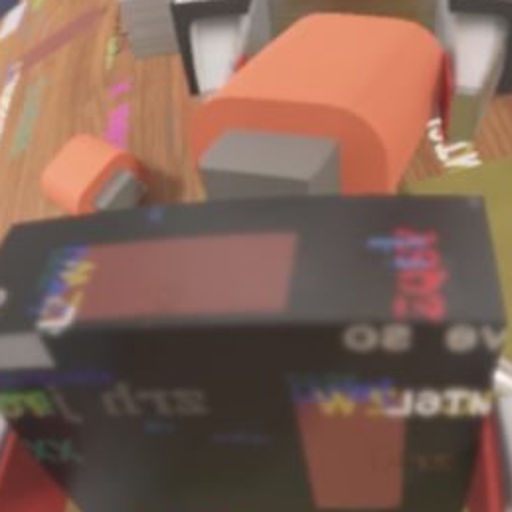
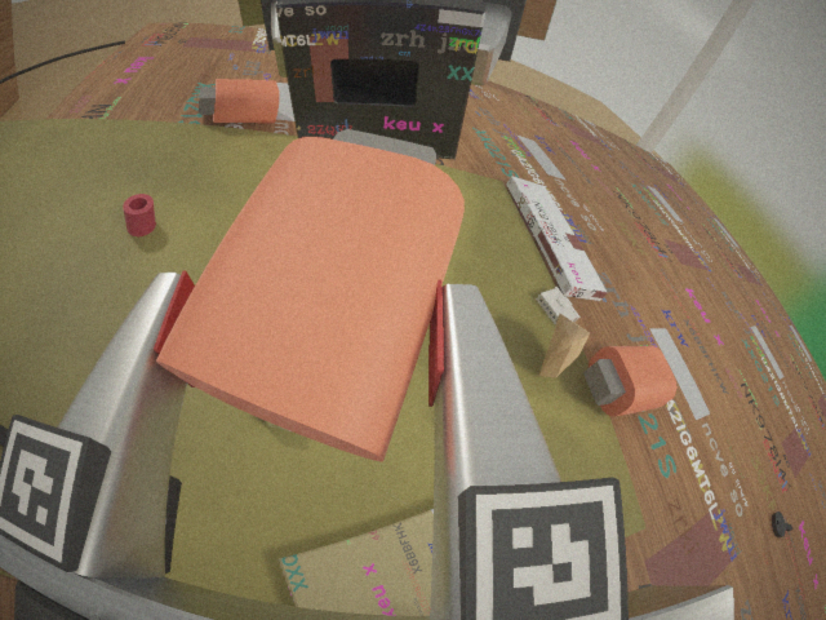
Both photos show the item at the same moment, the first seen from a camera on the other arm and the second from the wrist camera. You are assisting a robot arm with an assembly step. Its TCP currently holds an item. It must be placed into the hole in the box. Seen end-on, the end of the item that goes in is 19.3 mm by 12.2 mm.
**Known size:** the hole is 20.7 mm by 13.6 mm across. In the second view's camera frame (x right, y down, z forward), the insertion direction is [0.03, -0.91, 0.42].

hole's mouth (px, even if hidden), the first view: [268, 353]
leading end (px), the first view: [256, 203]
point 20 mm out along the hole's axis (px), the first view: [287, 244]
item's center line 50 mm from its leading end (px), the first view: [359, 72]
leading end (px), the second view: [388, 158]
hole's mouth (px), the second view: [374, 82]
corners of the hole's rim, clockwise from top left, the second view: [331, 59], [418, 62], [414, 106], [334, 103]
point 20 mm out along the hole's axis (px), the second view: [365, 132]
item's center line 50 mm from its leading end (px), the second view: [273, 402]
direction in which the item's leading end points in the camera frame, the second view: [0.30, -0.85, 0.43]
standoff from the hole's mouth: 29 mm
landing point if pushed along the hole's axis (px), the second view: [397, 80]
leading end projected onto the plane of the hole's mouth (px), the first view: [220, 348]

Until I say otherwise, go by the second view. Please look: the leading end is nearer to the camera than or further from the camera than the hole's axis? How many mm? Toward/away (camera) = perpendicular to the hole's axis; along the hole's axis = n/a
nearer, 2 mm

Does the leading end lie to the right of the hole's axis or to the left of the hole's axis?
right

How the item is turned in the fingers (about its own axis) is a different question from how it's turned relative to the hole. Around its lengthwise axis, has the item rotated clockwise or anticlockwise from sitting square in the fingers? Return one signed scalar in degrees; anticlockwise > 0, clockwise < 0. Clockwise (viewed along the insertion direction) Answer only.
0
